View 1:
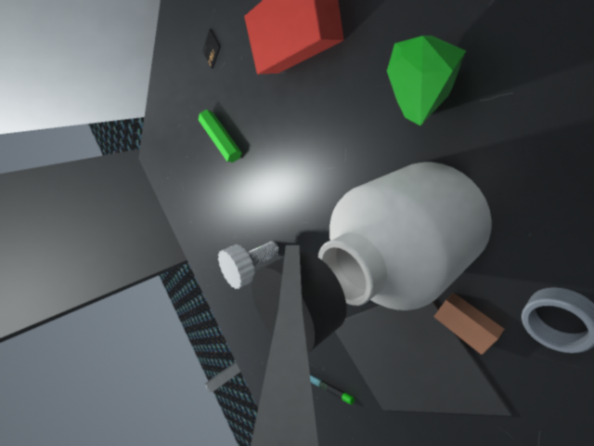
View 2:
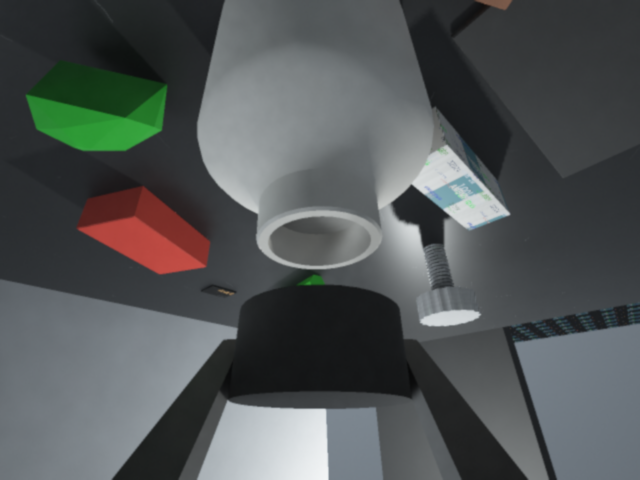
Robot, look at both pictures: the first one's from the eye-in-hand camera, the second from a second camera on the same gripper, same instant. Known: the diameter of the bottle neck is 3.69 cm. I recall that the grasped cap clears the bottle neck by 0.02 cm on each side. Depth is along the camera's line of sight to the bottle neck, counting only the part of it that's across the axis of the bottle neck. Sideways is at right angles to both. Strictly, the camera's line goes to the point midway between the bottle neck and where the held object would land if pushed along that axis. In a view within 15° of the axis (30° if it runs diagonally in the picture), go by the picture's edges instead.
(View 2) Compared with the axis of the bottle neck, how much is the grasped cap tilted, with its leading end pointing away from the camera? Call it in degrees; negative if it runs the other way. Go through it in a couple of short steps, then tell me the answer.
If it were straight, the grasped cap would be seen about 74° from end-on
It's seen about 72° from end-on
Its rear end leans 74 - 72 = 2° toward the camera, so its leading end points away from the camera
Answer: 2
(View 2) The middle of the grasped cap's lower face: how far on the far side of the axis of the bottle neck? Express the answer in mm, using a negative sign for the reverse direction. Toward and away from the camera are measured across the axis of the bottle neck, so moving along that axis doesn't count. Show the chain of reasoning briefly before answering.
View 2: leading end at (319, 315), bottle neck at (319, 244)
View 1: leading end at (312, 290), bottle neck at (342, 274)
Let g be the gap along the axis, d the offset away from view 2's camera, and s the offset to the right in view 2
s ≈ -0.6 mm
In view 2 it looks 18.9 mm out along the axis: 0.88 g + 0.48 d = 18.9
In view 1 it looks -1.4 mm across the axis (down is positive): -0.76 d + 0.64 s = -1.4
Solving: g = 20.7 mm, d = 1.3 mm
Answer: 1.3
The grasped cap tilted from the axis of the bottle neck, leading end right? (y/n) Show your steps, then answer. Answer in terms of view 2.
Leading end at (319, 315)
20 mm back along its center line: (319, 397)
If it were straight, that would be at (322, 398)
The difference has a component of 2.6 px left
At about 4.22 px/mm, that's 2.6 / 4.22 = 0.6 mm
Its rear end leans asin(0.6 / 20) = 2° that way, so its leading end points right
Answer: yes
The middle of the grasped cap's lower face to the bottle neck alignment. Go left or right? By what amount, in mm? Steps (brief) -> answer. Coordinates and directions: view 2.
Leading end at (319, 315), bottle neck at (319, 244)
Gap along the axis ≈ 20.8 mm
Pushed straight on, it lands at (317, 246)
Its miss has a component of 1.9 px left
Scale that way ≈ 3.37 px/mm
Offset = 1.9 / 3.37 = 0.6 mm
Answer: right, 0.6 mm
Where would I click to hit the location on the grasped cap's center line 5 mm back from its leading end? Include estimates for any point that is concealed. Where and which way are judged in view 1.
(305, 294)
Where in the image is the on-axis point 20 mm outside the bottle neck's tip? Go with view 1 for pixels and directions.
(315, 291)
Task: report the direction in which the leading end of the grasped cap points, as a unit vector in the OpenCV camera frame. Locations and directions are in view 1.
[0.72, -0.31, 0.62]
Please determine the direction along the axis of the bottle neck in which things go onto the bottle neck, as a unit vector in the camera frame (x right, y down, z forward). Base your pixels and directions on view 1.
[0.74, -0.33, 0.59]
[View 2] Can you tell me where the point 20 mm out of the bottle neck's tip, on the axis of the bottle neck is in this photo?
(322, 310)
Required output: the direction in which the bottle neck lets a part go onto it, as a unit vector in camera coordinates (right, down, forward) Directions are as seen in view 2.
[-0.03, -0.87, 0.49]
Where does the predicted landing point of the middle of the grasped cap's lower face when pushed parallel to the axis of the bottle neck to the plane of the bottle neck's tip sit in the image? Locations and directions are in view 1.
(340, 272)
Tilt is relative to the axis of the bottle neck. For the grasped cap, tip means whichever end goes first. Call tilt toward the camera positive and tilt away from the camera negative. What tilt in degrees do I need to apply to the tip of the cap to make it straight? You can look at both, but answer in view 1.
+3°
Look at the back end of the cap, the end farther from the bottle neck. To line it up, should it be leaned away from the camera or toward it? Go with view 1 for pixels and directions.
Away
